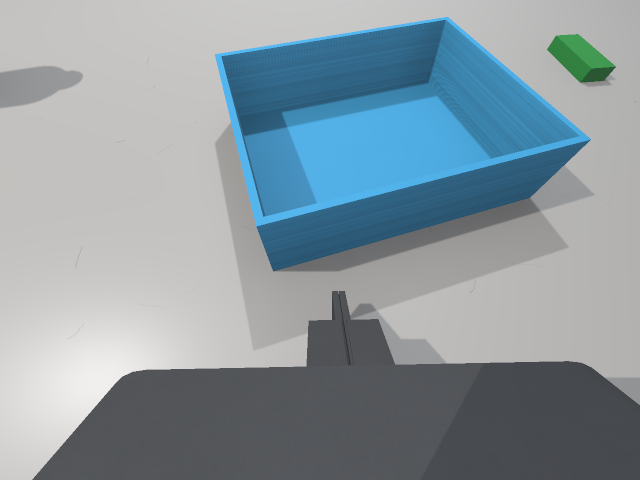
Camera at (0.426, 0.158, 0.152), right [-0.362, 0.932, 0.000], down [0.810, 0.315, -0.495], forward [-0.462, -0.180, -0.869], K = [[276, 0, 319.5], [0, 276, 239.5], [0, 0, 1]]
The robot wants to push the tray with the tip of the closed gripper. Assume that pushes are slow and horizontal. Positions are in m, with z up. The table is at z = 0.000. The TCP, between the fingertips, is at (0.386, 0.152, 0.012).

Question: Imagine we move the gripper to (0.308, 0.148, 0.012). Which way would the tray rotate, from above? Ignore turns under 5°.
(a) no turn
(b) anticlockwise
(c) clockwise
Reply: a

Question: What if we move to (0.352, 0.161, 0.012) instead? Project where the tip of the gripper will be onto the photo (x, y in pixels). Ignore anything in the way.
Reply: (372, 257)
